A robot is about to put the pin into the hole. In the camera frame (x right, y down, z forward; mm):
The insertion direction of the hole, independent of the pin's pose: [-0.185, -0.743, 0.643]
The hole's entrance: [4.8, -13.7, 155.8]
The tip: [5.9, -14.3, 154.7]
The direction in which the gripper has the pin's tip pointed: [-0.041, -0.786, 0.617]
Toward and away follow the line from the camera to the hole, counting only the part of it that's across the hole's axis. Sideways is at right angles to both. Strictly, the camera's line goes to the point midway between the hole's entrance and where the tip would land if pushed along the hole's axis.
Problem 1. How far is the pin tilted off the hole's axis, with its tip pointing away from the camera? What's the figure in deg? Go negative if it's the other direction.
-1

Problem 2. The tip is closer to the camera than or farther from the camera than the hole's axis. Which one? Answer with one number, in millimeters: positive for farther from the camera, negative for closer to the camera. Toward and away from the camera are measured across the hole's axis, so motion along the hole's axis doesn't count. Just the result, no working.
-1.0

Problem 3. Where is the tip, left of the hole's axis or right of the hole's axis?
right

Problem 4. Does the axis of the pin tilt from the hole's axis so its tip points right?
yes
